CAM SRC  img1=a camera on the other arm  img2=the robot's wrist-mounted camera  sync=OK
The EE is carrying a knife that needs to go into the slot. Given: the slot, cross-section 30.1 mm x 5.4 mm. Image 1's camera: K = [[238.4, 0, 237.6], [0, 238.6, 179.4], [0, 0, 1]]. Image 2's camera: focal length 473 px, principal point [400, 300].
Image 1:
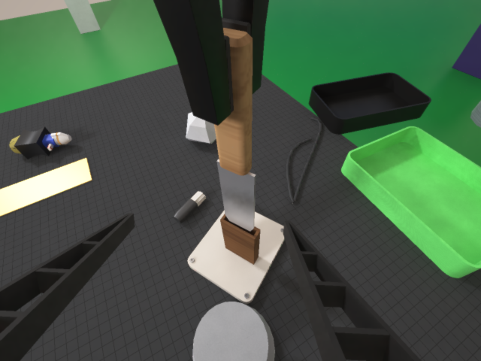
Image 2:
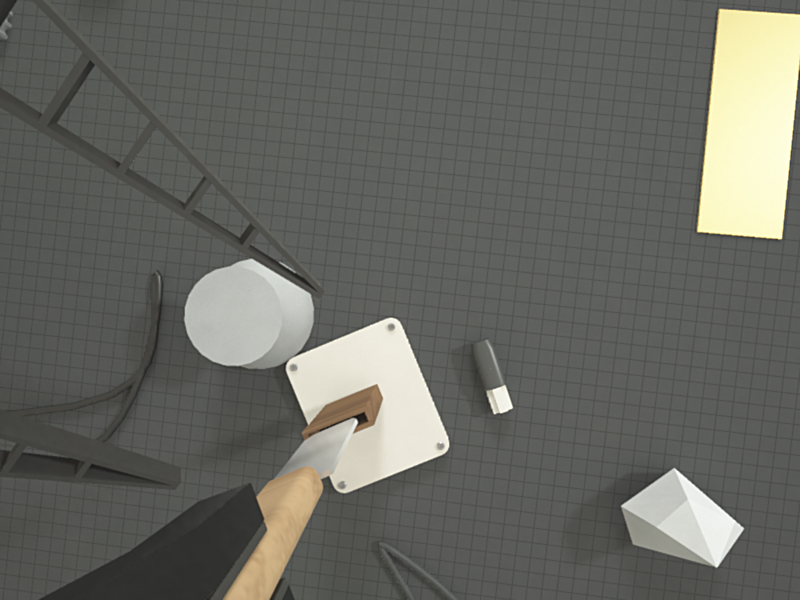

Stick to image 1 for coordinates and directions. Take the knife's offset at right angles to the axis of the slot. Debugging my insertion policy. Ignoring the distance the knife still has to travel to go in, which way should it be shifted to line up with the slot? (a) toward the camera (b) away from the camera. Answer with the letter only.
b

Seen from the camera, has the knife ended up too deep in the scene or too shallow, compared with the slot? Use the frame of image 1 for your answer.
Too shallow

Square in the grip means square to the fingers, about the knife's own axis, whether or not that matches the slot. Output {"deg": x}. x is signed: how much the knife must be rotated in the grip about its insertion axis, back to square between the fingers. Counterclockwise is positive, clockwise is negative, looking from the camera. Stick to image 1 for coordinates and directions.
{"deg": -3}
